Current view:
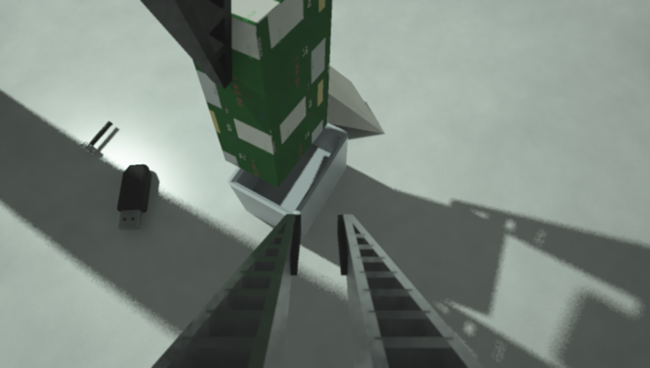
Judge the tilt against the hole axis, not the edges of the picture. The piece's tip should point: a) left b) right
b

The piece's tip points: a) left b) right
a

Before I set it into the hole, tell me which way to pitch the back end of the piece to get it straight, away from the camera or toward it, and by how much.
Toward the camera by 9°

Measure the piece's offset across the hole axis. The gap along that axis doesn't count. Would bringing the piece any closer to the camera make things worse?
No

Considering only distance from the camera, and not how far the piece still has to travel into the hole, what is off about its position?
It is too far from the camera

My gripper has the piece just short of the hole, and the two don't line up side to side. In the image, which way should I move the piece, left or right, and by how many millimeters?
Right, 3.9 mm

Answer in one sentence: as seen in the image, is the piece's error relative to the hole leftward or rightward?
Its error is leftward.
